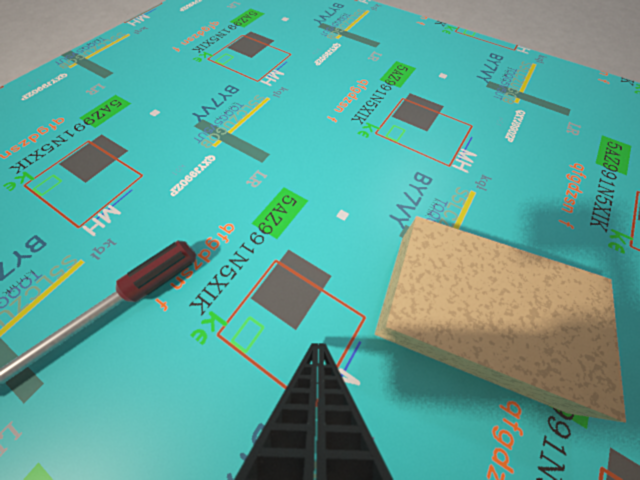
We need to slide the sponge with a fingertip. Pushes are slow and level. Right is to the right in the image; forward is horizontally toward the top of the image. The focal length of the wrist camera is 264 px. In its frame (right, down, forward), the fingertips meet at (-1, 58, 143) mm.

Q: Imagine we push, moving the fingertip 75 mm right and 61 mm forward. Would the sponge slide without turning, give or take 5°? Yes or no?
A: No

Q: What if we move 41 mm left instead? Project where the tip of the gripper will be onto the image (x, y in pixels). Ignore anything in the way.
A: (243, 346)

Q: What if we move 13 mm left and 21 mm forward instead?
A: (295, 307)
